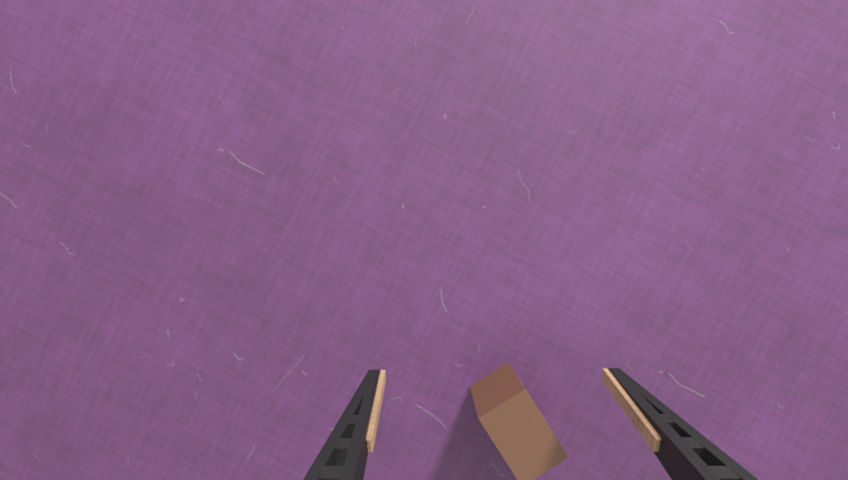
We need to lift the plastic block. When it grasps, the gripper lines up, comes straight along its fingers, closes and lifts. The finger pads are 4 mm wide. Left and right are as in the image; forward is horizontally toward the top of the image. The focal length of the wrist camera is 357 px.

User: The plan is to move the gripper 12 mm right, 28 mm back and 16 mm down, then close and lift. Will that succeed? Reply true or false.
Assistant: true

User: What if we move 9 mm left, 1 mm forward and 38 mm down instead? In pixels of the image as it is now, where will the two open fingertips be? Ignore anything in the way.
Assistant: (375, 339) and (539, 338)

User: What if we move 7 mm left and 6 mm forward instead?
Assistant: (363, 358) and (579, 356)
